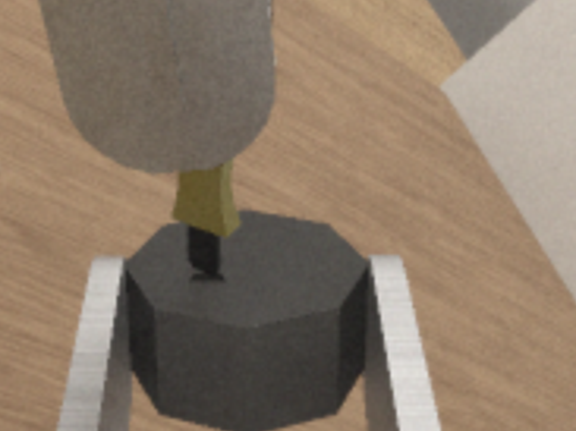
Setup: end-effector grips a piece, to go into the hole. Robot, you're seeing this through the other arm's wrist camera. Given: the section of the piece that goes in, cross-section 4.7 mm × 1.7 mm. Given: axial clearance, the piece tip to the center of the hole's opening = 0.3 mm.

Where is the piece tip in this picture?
(207, 270)

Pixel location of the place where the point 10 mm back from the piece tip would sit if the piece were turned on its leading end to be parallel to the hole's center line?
(205, 201)

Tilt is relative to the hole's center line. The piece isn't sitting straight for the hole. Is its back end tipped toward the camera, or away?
Toward

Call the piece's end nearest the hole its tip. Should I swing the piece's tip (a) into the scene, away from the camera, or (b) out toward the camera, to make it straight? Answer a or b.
b

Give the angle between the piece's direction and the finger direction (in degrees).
6.0

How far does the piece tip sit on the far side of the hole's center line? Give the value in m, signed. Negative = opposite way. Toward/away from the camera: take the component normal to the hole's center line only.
+0.0013

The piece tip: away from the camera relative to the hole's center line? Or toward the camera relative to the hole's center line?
Away

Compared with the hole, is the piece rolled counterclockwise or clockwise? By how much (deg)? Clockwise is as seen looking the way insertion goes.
Unclear from this view: probably between 44.0° clockwise and 3.0° clockwise. I'd look again from closer, or from another side.

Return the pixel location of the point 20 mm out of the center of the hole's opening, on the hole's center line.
(204, 135)

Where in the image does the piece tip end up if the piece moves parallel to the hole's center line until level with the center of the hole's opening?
(207, 272)

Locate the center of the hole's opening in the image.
(207, 277)

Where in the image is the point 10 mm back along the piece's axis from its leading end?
(205, 208)
